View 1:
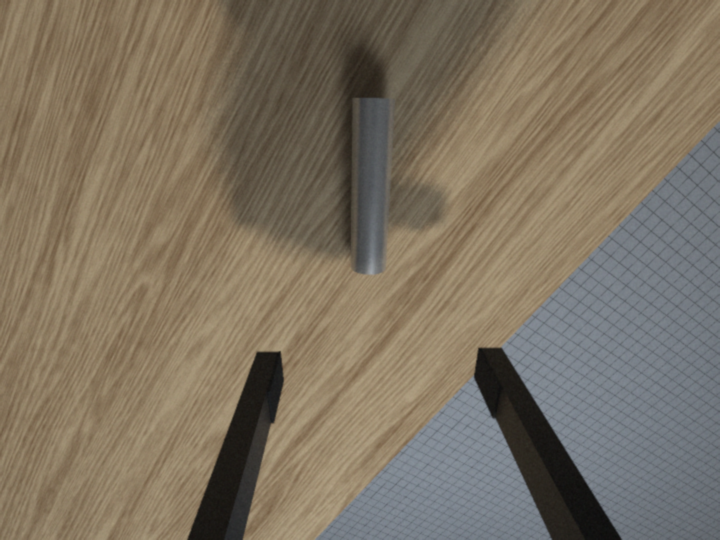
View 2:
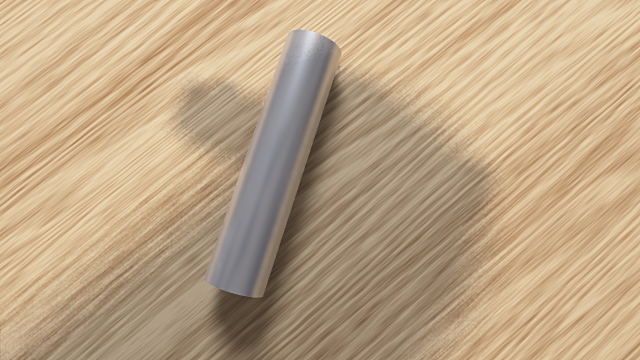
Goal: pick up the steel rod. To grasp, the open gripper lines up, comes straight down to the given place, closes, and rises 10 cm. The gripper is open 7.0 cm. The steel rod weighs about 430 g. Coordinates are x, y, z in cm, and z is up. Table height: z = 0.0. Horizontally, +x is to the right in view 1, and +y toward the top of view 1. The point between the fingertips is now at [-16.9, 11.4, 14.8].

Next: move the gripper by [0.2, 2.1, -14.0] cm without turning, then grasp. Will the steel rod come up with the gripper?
Yes.

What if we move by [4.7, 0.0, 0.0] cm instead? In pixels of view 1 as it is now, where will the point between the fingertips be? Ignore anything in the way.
[507, 362]

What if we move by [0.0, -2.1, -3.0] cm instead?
[373, 360]
